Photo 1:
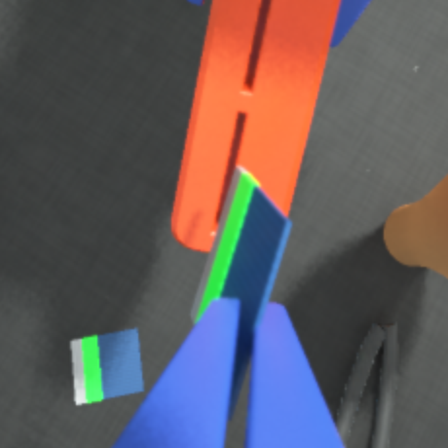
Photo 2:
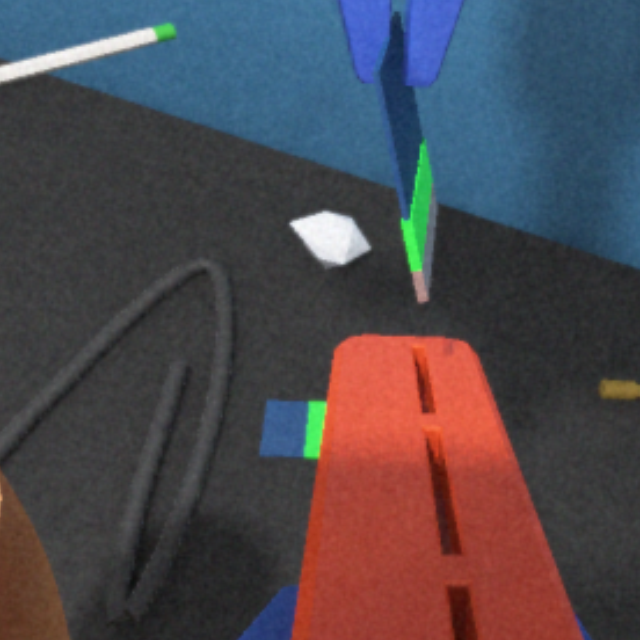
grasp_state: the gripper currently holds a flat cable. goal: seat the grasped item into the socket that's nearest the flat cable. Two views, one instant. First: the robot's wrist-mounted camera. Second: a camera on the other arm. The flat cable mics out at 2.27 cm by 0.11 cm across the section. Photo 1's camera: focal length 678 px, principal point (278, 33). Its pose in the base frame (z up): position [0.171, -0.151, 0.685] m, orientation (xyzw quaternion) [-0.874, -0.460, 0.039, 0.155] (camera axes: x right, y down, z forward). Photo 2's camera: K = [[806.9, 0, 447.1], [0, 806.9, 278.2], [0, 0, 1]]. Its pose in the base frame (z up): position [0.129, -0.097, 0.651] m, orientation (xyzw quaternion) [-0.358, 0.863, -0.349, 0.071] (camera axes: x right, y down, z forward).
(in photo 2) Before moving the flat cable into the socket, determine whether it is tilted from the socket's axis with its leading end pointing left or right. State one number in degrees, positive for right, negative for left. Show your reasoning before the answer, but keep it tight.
Leading end at (428, 250)
20 mm back along its center line: (397, 90)
If it were straight, that would be at (438, 79)
The difference has a component of 38.9 px left
At about 8.99 px/mm, that's 38.9 / 8.99 = 4.3 mm
Its rear end leans asin(4.3 / 20) = 12° that way, so its leading end points right
Answer: +12

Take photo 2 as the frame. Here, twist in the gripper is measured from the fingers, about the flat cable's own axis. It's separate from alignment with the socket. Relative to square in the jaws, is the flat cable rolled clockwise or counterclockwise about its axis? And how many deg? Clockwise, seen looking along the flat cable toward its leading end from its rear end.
clockwise, 12°

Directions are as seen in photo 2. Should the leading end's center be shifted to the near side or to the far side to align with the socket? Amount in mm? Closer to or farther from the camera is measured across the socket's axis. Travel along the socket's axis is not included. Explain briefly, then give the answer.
Photo 2: leading end at (428, 250), socket at (423, 375)
Photo 1: leading end at (216, 240), socket at (229, 175)
Let g be the gap along the axis, d the offset away from photo 2's camera, and s the offset to the right in photo 2
s ≈ -0.2 mm
In photo 2 it looks 15.0 mm out along the axis: 0.94 g + 0.35 d = 15.0
In photo 1 it looks 9.5 mm out along the axis: 0.49 g + 0.87 d - 0.08 s = 9.5
Solving: g = 15.1 mm, d = 2.4 mm
Answer: near side, 2.4 mm

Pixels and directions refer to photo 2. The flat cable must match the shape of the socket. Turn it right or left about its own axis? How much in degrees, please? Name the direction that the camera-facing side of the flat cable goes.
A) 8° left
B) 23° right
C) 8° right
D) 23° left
C

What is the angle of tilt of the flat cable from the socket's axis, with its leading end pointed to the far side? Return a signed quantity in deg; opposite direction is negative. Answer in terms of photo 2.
+18

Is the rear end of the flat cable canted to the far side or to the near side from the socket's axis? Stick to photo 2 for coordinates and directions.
near side

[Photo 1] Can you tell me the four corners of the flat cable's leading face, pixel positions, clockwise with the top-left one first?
(236, 165), (243, 167), (197, 315), (190, 314)

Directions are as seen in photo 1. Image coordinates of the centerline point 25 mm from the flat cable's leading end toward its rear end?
(257, 318)

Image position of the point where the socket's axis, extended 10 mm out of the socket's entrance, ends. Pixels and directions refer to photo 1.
(222, 207)

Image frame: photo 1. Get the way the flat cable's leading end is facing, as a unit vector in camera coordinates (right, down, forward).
[-0.27, -0.05, 0.96]

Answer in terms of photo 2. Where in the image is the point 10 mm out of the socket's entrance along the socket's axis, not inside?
(428, 296)

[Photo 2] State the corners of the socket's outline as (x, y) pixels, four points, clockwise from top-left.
(412, 345), (424, 345), (436, 413), (422, 412)

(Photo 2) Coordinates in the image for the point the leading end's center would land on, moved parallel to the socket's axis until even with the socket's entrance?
(421, 368)

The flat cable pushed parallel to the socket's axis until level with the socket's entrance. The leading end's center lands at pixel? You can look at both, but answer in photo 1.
(226, 187)

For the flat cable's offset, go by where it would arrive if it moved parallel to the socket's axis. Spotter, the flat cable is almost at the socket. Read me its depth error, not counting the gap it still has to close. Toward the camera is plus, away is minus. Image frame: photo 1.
-2.4 mm

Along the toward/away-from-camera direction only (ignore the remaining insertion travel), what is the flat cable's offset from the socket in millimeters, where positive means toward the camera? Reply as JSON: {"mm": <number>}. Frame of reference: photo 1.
{"mm": -2.4}
